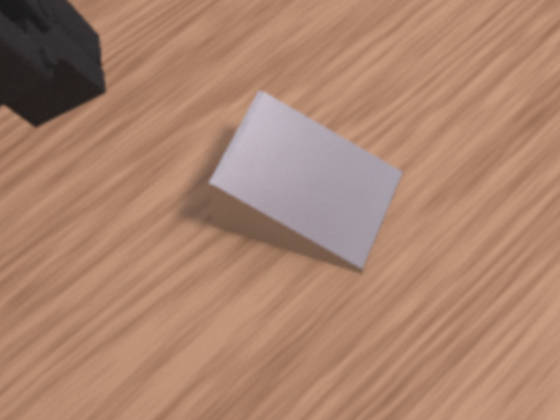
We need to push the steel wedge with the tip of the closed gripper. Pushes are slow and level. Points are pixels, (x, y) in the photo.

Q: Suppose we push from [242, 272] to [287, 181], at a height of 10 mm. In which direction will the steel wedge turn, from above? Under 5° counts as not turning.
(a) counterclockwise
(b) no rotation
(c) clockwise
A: b
